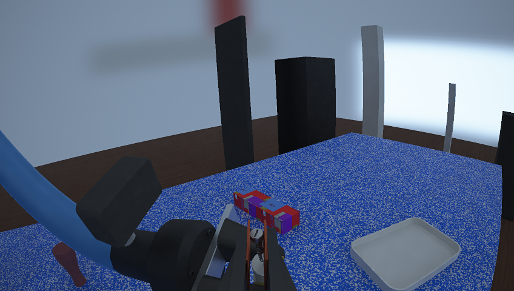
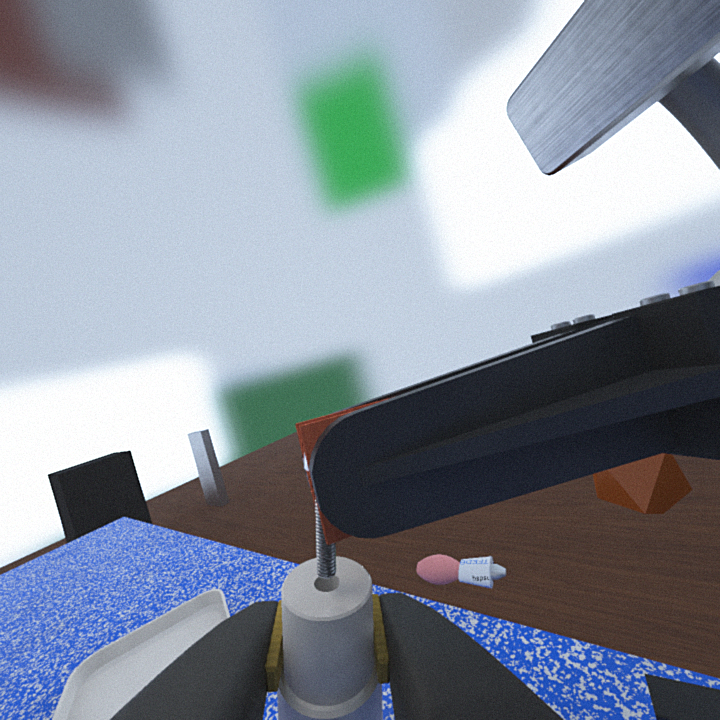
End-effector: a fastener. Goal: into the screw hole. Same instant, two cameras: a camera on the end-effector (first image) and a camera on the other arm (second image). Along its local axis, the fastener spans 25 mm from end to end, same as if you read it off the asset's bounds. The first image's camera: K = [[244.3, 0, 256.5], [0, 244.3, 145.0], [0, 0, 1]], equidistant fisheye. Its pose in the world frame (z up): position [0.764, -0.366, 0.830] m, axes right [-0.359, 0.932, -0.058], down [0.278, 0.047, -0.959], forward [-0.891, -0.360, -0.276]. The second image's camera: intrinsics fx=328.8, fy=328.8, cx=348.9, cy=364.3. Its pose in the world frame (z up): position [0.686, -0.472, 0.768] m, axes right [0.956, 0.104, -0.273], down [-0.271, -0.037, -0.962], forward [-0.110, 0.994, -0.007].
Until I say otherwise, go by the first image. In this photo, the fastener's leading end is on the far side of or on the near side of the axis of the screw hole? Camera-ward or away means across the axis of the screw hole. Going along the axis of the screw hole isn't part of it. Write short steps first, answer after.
The first image: tip at (262, 259), screw hole at (266, 262)
The second image: tip at (326, 572), screw hole at (327, 582)
Let g be the gap along the axis, d the offset away from the first image's camera, and s the offset to the right in the first image
s ≈ -1.9 mm
In the first image it looks 2.4 mm out along the axis: 0.55 g + 0.84 d + 0.01 s = 2.4
In the second image it looks 1.6 mm out along the axis: 0.82 g - 0.18 d + 0.55 s = 1.6
Solving: g = 3.4 mm, d = 0.7 mm
Final answer: far side
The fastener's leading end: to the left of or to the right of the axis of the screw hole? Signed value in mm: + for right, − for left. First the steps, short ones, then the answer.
Tip at (262, 259), screw hole at (266, 262)
Gap along the axis ≈ 3.4 mm
Pushed straight in, it lands at (263, 262)
Its miss has a component of 3.2 px left
Scale that way ≈ 1.67 px/mm
Offset = 3.2 / 1.67 = 1.9 mm
Final answer: -1.9
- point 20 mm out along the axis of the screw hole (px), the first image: (262, 243)
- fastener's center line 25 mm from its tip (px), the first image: (256, 233)
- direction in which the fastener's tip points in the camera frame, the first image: [0.15, 0.86, 0.49]
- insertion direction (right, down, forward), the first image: [0.15, 0.86, 0.49]
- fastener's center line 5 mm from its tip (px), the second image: (326, 548)
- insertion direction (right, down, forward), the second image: [0.03, 1.00, 0.03]
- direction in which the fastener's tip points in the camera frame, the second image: [0.03, 1.00, 0.03]
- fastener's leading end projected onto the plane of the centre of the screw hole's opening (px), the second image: (327, 589)
